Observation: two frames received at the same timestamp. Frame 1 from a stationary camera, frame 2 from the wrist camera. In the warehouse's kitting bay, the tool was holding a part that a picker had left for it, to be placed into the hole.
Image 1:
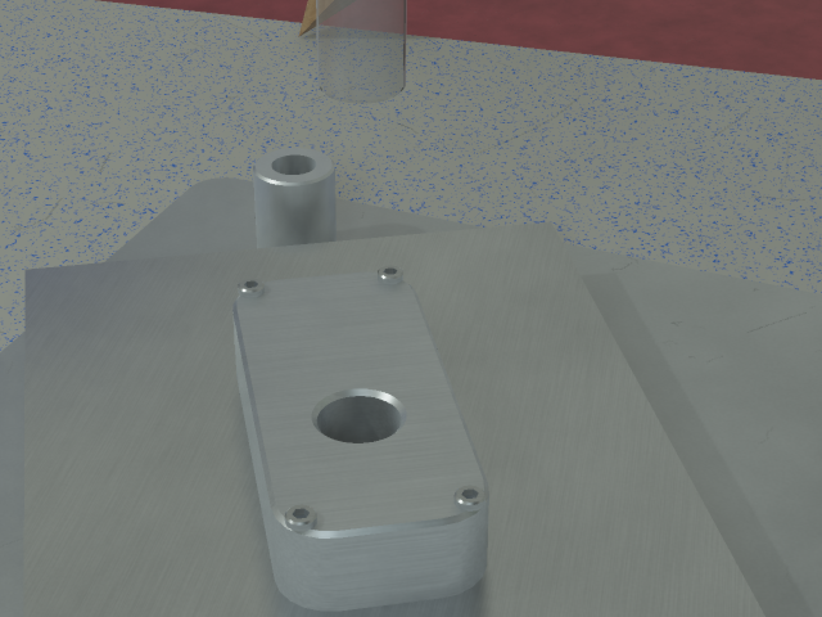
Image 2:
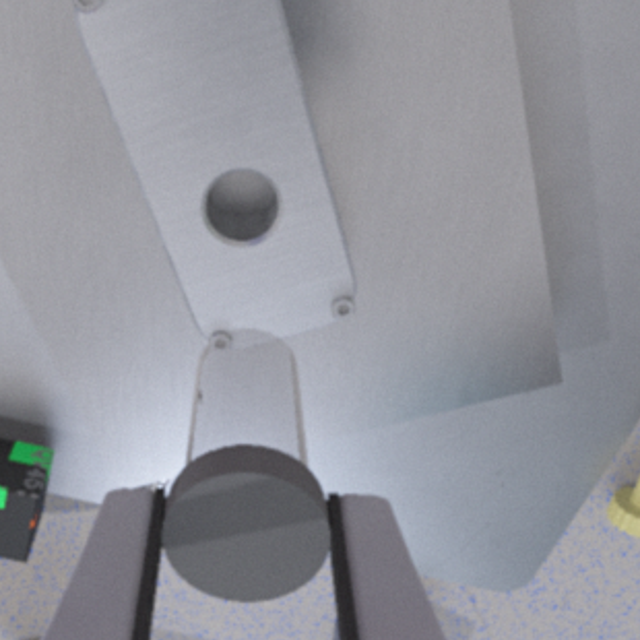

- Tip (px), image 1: [361, 88]
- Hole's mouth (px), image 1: [359, 415]
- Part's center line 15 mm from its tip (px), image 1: [361, 16]
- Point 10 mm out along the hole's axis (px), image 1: [358, 378]
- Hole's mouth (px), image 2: [241, 208]
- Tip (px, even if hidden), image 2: [247, 371]
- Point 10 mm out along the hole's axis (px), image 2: [241, 223]
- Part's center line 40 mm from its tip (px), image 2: [245, 522]
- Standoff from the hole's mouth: 80 mm
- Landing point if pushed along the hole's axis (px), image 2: [248, 208]
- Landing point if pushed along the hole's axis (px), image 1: [366, 415]

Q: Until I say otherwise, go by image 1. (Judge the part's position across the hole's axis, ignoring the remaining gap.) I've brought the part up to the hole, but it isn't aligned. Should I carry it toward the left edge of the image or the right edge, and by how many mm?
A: The left edge, 2 mm

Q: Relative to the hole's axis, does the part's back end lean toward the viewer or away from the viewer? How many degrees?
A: Away, 3°

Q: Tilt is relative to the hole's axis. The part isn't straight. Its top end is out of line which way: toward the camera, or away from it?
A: away

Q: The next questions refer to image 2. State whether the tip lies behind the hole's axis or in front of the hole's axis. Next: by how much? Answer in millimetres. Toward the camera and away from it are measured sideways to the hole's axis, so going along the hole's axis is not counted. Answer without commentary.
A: 0 mm
